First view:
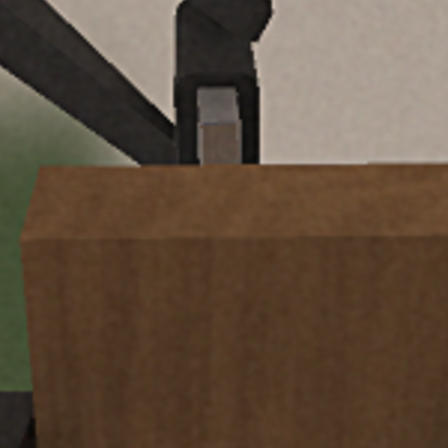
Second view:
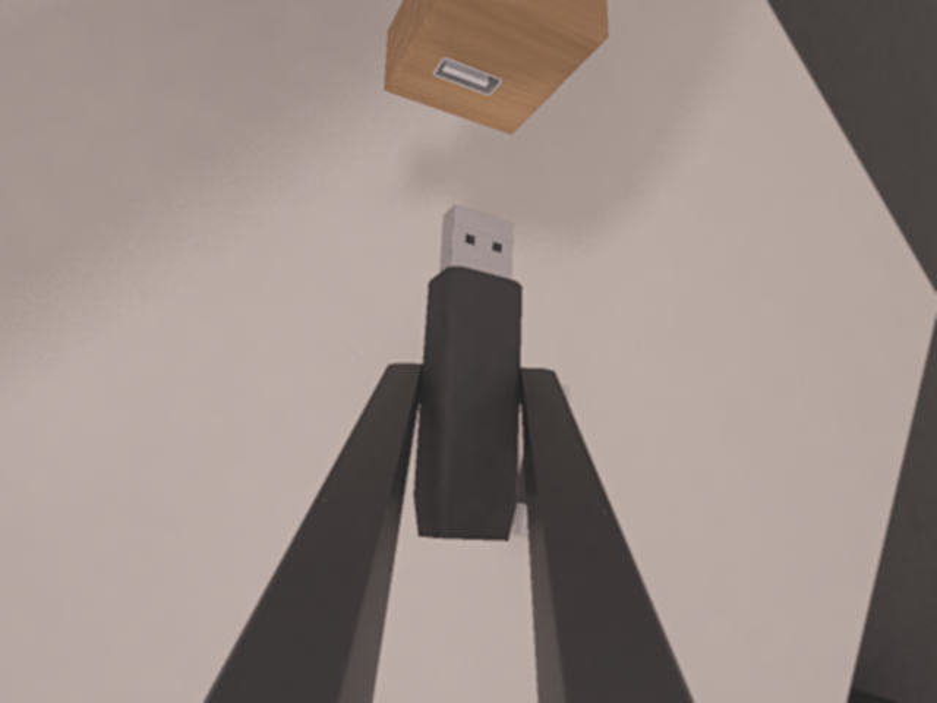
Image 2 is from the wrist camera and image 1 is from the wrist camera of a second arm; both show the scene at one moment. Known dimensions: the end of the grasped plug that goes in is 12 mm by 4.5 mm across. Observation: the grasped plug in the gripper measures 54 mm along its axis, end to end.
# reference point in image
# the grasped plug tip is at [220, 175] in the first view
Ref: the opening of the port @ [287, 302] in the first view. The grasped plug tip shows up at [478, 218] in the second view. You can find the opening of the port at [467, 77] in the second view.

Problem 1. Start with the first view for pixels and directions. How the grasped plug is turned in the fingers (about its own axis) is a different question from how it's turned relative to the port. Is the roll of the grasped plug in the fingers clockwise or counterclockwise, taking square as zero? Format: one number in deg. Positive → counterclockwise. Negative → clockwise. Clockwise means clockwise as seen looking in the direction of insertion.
-29
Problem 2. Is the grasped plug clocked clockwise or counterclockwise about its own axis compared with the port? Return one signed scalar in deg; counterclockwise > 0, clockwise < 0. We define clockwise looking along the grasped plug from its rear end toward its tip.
-1
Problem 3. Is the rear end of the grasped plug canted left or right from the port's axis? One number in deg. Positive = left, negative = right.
-1
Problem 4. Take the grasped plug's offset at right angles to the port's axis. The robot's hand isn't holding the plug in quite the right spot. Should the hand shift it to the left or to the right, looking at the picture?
It should shift it to the right.
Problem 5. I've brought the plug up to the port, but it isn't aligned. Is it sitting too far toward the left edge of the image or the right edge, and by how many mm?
The left edge, 4.8 mm
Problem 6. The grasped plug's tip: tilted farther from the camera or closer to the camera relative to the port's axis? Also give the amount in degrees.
2° farther
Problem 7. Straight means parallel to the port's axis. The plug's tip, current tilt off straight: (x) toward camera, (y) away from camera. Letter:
y
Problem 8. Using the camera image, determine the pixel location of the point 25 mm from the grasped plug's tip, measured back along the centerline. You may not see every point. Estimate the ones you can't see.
[215, 101]
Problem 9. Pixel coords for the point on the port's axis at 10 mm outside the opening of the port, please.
[279, 255]
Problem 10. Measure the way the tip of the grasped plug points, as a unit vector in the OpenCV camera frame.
[0.03, 0.52, -0.85]
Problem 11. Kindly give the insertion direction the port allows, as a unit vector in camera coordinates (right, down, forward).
[0.04, 0.50, -0.87]
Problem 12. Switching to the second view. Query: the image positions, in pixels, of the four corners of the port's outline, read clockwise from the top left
[444, 58], [500, 80], [488, 94], [434, 74]
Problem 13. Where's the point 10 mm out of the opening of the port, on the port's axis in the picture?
[466, 121]
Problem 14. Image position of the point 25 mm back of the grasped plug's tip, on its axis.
[472, 355]
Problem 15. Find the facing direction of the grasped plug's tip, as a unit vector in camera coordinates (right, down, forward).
[0.05, -0.96, 0.27]
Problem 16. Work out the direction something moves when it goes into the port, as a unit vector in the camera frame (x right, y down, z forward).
[0.02, -0.96, 0.27]
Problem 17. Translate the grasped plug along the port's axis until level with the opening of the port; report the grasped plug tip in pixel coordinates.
[481, 62]
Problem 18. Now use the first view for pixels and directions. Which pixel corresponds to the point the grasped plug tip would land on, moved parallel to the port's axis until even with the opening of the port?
[232, 306]
